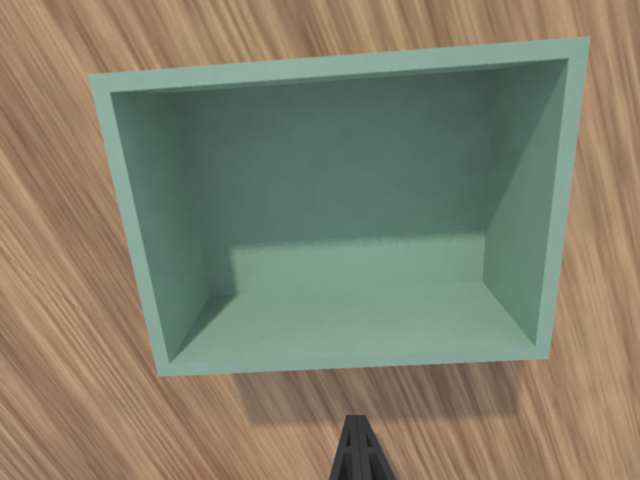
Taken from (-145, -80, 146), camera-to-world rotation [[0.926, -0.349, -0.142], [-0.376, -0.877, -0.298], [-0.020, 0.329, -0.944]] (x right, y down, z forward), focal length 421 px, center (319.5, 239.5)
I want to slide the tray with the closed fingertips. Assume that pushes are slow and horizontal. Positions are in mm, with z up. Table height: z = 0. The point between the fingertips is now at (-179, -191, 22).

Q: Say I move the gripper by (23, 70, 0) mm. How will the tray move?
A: It slides along with almost no turn.

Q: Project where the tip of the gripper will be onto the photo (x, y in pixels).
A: (346, 236)

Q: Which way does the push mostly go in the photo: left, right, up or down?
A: up
